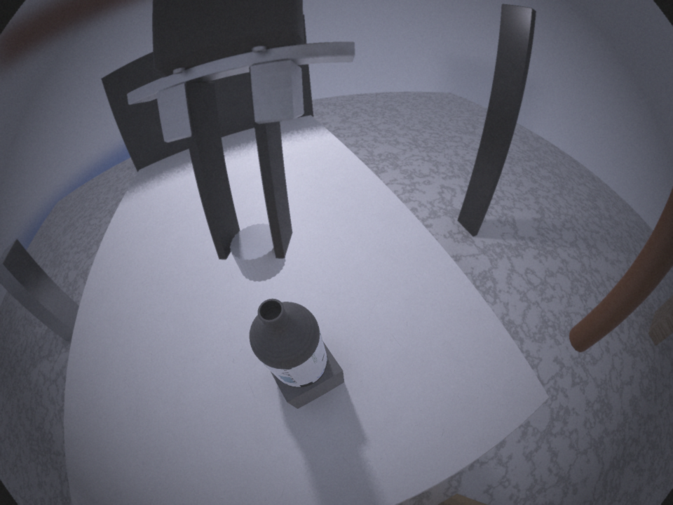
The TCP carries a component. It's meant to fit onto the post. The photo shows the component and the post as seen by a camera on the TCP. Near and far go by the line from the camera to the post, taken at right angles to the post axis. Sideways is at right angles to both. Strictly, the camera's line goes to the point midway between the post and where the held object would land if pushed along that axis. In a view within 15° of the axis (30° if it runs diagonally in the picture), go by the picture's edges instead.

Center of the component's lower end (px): [262, 262]
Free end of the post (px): [270, 310]
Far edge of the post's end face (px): [265, 299]
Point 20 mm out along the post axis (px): [262, 293]
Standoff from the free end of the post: 42.7 mm
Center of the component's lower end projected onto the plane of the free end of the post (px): [280, 302]

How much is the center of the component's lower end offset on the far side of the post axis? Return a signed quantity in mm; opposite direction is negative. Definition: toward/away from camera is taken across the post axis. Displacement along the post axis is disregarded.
1.7

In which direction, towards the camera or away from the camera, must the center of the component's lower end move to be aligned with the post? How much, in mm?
Towards, 1.7 mm

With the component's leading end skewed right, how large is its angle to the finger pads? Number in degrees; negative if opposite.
1
